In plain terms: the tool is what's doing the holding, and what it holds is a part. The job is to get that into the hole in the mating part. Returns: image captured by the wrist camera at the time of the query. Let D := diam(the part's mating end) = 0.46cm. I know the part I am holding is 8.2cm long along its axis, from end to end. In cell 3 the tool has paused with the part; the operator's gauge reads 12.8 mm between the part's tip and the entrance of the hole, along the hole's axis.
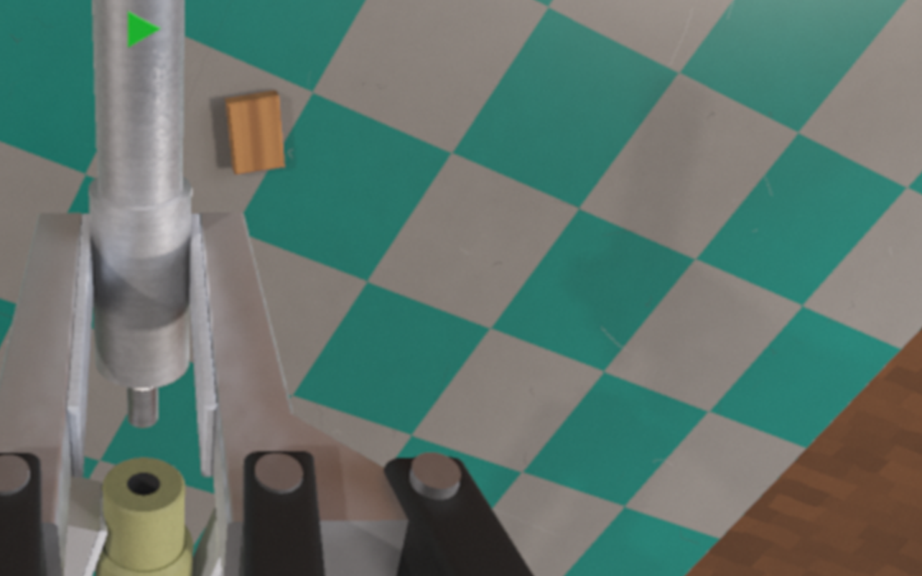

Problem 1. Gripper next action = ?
It's lined up and straight, so slide it straight in.

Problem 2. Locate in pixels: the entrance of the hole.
[143, 483]

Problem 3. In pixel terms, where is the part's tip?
[142, 418]

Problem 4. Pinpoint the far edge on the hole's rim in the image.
[143, 472]

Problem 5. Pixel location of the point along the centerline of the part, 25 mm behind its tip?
[141, 274]

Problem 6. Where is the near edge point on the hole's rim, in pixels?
[143, 495]

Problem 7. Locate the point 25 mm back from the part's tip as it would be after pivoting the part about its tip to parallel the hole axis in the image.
[141, 274]

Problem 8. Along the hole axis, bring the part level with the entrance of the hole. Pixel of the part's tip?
[142, 483]
